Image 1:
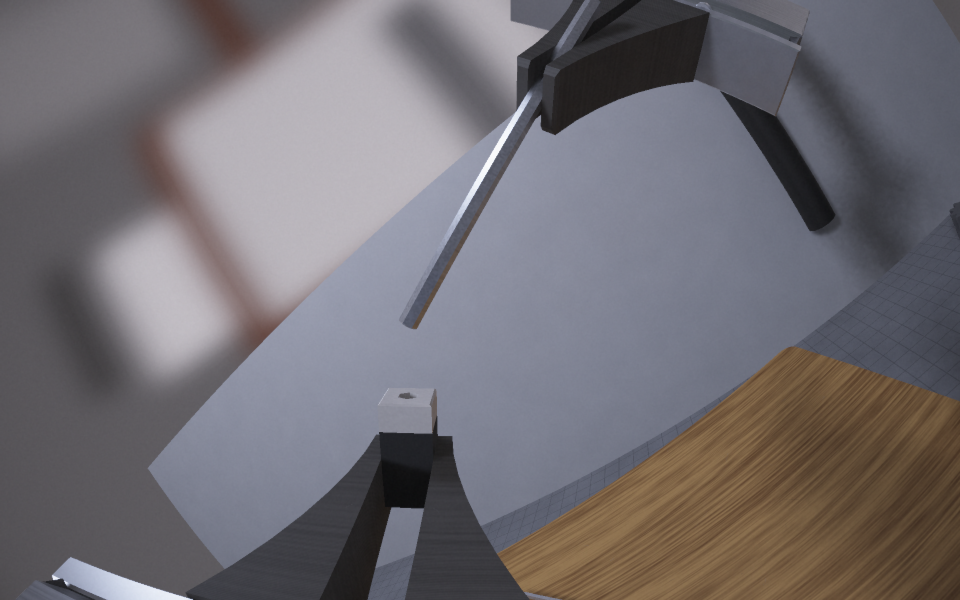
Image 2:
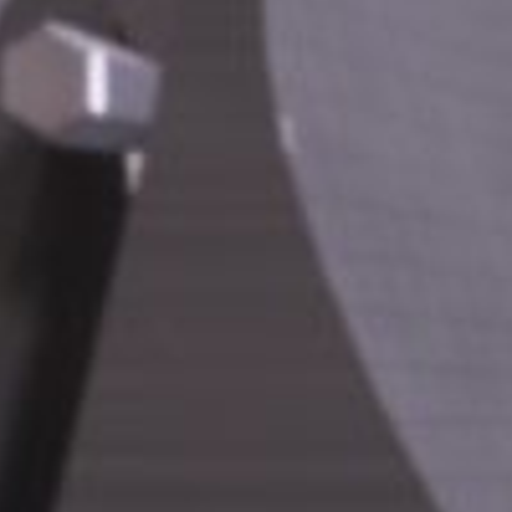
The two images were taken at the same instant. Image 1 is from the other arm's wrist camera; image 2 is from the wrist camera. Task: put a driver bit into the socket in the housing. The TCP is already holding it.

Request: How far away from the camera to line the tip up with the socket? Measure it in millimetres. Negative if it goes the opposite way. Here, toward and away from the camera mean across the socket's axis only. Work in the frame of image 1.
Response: -2.1
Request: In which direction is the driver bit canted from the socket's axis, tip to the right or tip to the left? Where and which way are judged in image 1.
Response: Left
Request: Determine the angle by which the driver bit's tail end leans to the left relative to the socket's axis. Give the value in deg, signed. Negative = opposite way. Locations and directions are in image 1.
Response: -29
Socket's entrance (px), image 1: x=408, y=395
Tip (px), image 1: x=407, y=325
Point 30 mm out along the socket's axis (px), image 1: x=404, y=250
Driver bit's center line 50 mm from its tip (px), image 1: x=524, y=117
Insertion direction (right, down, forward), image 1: [0.00, 0.99, 0.12]
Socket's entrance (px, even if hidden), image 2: x=185, y=163
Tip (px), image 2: x=268, y=138
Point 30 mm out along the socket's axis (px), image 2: x=338, y=46
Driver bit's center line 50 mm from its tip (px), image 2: x=174, y=114
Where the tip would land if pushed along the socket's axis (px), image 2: x=199, y=188
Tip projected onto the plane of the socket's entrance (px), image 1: x=409, y=392
